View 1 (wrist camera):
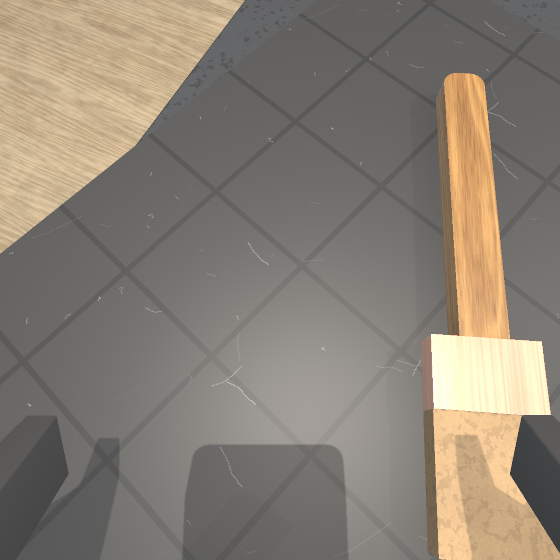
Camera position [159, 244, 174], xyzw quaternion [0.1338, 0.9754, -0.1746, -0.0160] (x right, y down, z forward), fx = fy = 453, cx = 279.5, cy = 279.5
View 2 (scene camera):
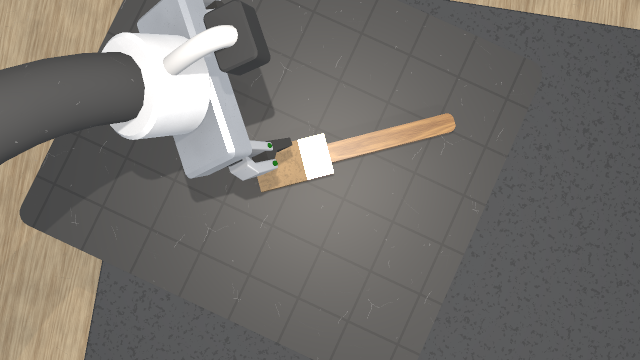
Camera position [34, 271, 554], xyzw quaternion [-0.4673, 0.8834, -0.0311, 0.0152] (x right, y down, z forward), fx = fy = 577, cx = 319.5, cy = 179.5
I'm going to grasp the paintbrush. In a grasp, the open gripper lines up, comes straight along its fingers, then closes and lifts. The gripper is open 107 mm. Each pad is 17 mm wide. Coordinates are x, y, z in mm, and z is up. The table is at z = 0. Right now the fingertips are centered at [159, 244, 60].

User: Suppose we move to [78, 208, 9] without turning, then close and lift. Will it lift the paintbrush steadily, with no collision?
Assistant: Yes.
